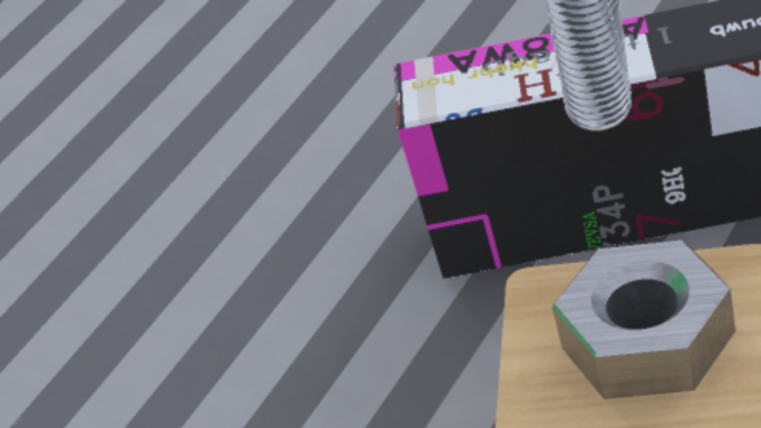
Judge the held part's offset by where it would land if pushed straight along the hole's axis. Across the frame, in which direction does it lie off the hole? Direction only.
left

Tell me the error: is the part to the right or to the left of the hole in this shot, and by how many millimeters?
To the left, 0.8 millimeters

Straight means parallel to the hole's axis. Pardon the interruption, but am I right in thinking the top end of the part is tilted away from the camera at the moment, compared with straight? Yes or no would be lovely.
No

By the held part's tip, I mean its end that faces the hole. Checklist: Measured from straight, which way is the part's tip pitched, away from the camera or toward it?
The tip is pitched 16° away from the camera.

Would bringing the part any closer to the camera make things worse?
No

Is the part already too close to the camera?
No
